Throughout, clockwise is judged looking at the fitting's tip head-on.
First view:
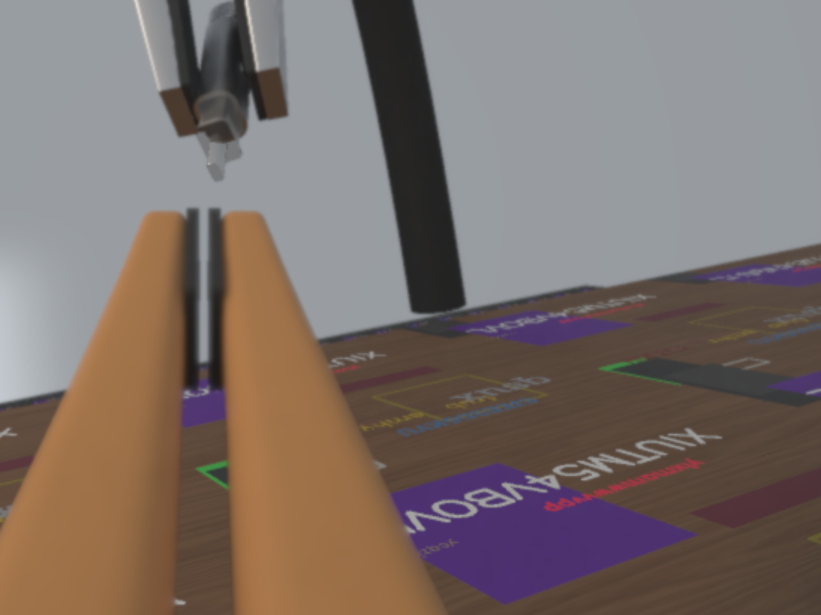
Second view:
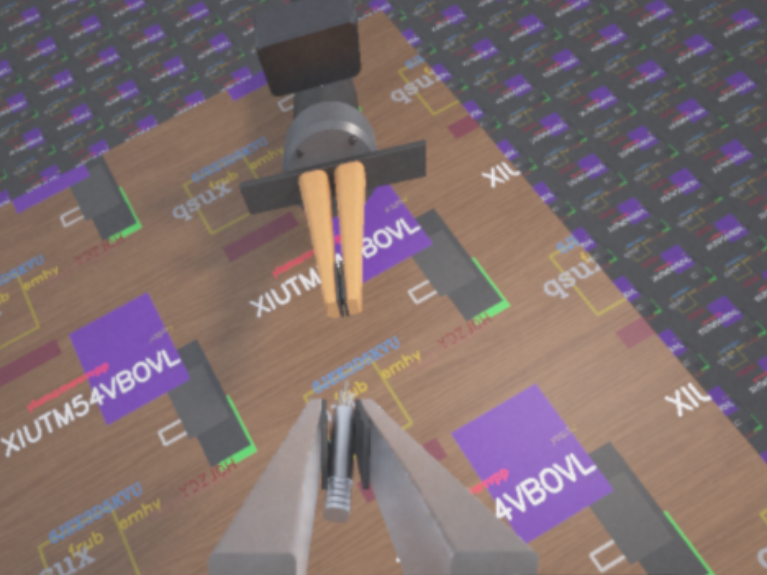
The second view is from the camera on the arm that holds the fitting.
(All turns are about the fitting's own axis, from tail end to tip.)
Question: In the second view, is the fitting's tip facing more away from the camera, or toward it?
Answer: away
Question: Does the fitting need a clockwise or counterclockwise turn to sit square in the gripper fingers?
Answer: clockwise
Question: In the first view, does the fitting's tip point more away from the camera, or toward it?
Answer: toward
